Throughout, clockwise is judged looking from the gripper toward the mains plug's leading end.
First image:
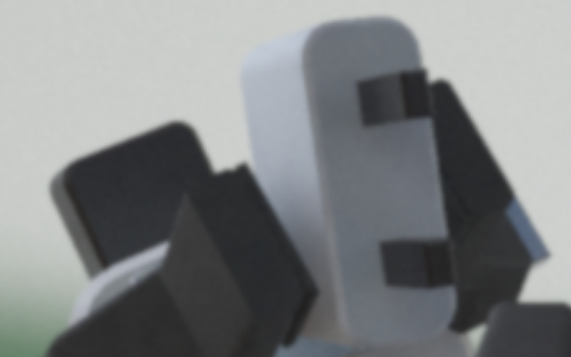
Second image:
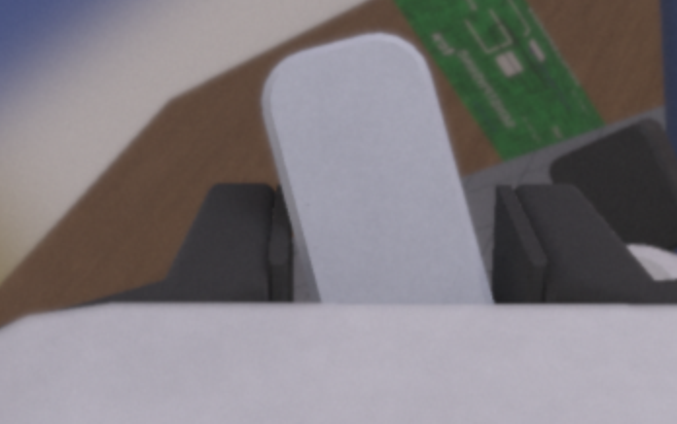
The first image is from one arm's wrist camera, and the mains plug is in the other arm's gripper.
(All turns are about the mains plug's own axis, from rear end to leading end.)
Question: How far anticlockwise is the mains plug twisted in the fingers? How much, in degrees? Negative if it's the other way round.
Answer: 15
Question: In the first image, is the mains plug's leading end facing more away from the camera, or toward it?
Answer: Toward
